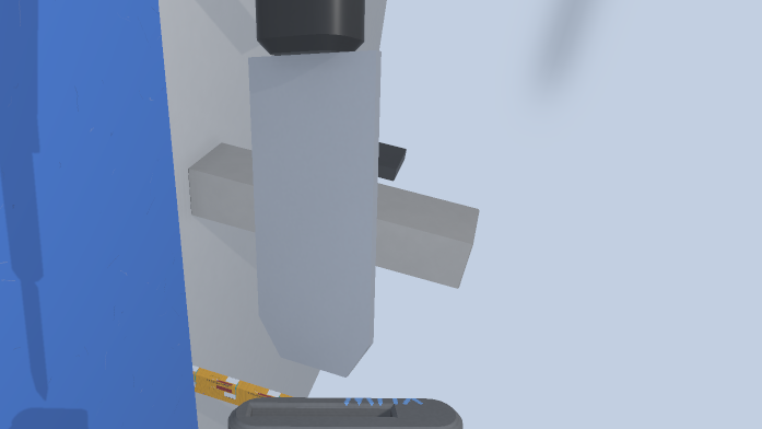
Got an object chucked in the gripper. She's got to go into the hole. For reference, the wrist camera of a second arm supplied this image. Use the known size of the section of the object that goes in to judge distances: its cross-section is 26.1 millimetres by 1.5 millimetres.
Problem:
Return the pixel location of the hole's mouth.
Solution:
[322, 409]
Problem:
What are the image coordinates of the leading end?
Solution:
[313, 366]
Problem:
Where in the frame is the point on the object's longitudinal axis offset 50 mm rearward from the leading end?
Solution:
[310, 95]
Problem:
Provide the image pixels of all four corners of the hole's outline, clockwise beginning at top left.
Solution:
[252, 404], [391, 405], [393, 415], [249, 414]
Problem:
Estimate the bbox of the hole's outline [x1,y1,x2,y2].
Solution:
[249, 404, 393, 415]
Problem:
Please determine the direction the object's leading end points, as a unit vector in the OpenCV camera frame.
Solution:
[-0.02, 0.96, 0.29]
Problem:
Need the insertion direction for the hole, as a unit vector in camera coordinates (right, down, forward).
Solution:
[-0.06, 0.95, 0.30]
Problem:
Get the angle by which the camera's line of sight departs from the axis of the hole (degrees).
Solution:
59°
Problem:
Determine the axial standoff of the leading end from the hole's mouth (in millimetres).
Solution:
9.6 mm
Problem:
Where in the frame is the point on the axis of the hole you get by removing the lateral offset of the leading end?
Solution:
[323, 366]
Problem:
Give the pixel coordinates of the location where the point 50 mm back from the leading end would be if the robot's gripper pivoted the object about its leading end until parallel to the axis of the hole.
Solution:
[320, 95]
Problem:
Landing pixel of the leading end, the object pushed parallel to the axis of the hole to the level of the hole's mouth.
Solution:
[311, 409]
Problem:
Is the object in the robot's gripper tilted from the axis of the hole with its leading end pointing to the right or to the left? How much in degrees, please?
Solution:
Right, 2°
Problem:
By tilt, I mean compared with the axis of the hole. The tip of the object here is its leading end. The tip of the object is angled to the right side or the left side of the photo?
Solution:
It is angled to the right side.
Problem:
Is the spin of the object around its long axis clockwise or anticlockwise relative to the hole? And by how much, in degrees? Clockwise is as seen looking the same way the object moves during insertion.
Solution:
Clockwise, 36°
